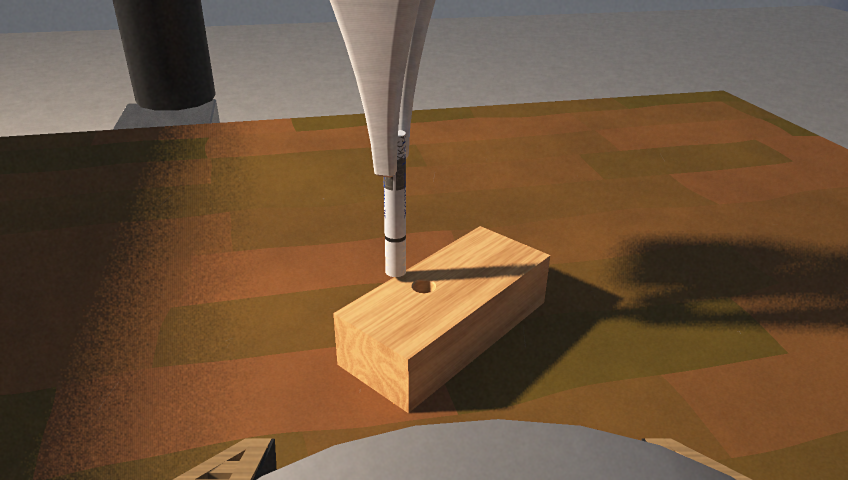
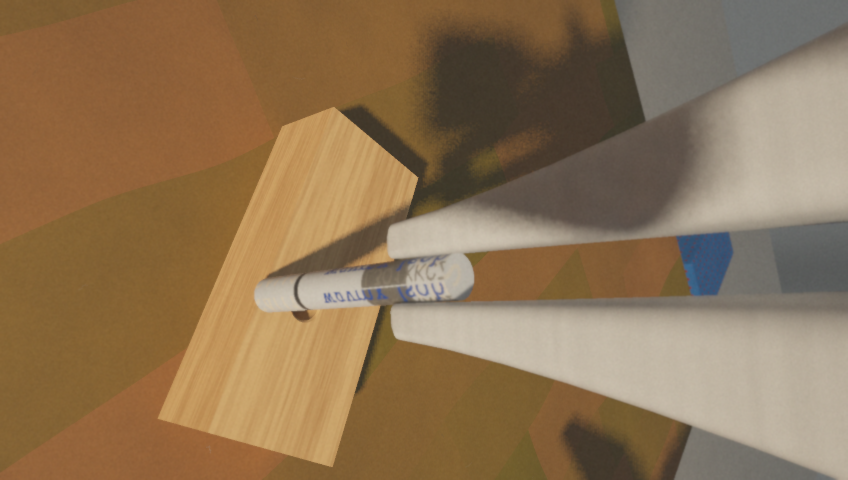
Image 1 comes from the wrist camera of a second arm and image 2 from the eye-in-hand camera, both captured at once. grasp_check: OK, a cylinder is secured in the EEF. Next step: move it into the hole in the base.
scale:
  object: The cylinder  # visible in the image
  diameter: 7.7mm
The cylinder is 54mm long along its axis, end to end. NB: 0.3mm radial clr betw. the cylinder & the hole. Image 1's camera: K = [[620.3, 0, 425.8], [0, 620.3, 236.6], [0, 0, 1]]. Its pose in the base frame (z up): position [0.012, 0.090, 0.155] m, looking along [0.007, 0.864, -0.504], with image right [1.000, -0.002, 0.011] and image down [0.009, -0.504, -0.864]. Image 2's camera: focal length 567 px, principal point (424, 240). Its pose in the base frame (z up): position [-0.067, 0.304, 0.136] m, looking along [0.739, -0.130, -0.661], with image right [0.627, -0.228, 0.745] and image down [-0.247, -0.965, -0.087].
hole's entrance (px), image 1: (423, 286)
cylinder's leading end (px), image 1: (395, 271)
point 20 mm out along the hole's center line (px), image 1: (424, 239)
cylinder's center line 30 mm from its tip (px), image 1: (394, 199)
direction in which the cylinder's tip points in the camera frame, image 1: [-0.01, 0.88, 0.48]
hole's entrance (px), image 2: (305, 303)
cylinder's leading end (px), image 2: (269, 295)
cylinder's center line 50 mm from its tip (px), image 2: (439, 278)
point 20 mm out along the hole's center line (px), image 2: (361, 302)
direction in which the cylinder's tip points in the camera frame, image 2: [-0.74, 0.12, 0.66]
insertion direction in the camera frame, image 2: [-0.75, 0.09, 0.66]
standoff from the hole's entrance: 3 mm
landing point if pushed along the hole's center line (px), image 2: (263, 295)
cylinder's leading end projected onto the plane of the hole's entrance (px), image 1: (395, 277)
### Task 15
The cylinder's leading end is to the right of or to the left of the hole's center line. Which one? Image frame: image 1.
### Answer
left
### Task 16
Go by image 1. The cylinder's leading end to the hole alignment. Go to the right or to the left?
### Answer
right
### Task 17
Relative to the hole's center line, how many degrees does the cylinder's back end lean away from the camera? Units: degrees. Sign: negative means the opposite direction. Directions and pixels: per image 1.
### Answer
2
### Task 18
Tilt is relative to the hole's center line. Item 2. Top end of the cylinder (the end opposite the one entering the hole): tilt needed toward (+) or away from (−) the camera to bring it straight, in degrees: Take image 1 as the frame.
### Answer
2°
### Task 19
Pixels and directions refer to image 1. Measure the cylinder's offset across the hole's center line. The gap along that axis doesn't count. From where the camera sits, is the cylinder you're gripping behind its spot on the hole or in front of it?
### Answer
Behind
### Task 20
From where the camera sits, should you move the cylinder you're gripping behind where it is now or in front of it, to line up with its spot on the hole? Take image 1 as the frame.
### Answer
In front
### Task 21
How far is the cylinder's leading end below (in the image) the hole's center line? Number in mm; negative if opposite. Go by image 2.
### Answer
-2
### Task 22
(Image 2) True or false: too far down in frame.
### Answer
False
